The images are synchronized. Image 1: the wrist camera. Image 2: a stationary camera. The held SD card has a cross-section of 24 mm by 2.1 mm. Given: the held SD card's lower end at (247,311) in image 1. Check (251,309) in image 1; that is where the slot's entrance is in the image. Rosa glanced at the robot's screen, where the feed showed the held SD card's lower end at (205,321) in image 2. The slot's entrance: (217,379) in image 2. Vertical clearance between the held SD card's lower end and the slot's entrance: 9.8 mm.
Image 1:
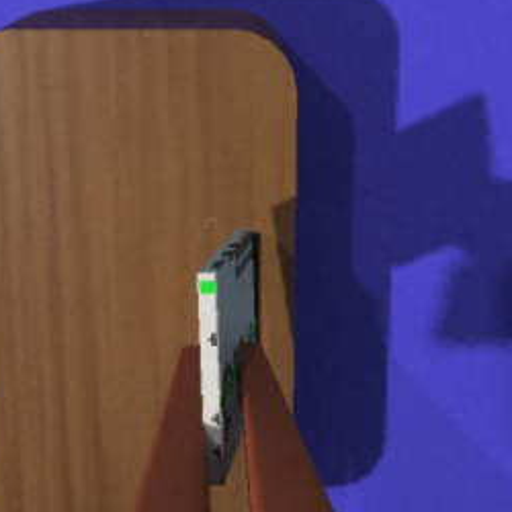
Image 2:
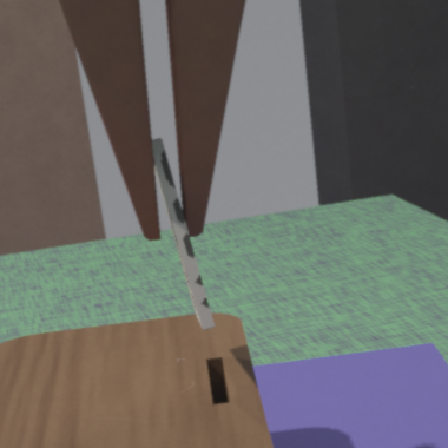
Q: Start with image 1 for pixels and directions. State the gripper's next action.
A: Swing the held SD card's back end 8° right and 10° to the far side, pivoting on its leading end. Turn it 3° clockwise, as seen from its back end. Shift the held SD card 0.6 mm right and 3.9 mm to the far side. Then guide it straight in.
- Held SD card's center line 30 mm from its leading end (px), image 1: (213,374)
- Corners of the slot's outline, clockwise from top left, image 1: (241,232), (260,232), (260,382), (241,382)
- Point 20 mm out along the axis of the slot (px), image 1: (254,368)
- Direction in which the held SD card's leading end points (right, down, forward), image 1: [0.11, -0.07, 0.99]
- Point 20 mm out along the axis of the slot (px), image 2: (203,269)
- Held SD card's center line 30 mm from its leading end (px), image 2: (157,152)
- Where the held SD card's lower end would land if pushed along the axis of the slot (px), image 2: (212,373)
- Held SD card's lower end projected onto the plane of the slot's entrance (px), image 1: (246,285)
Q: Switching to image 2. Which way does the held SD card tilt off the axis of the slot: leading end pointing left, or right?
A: Right
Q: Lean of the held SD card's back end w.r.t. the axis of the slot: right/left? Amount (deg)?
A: Left, 8°
